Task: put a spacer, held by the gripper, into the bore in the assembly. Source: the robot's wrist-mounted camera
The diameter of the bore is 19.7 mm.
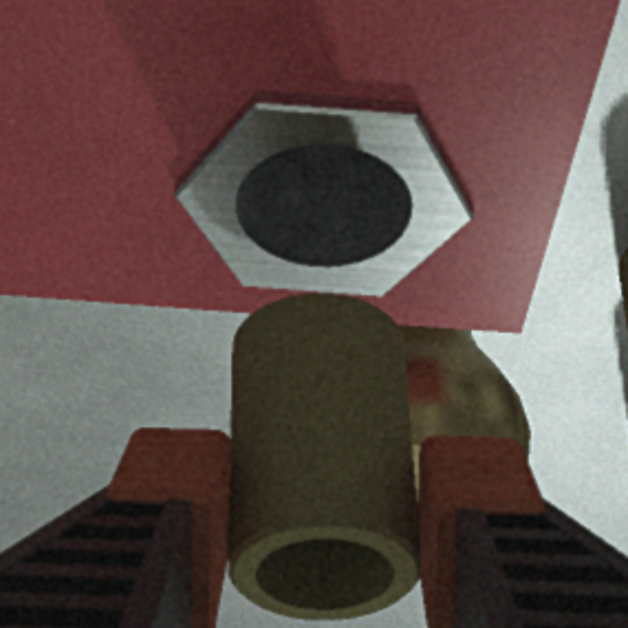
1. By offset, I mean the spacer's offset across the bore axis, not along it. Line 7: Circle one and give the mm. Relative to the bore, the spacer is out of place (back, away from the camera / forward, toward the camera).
Back, away from the camera, 10.6 mm
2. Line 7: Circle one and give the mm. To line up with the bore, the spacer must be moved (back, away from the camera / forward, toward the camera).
Forward, toward the camera, 10.6 mm
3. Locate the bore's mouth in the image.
(323, 208)
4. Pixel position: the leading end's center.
(317, 349)
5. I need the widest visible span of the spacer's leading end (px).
172 px
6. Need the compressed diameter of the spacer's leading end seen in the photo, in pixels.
107 px
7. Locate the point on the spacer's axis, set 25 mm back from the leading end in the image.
(323, 545)
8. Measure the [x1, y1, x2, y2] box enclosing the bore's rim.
[235, 144, 412, 267]
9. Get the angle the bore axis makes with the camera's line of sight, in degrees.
46 deg
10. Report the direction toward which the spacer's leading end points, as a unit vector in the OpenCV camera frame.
[0.02, -0.73, 0.68]
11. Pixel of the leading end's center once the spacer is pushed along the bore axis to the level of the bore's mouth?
(319, 271)
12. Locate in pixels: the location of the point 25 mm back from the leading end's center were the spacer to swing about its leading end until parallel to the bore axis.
(313, 545)
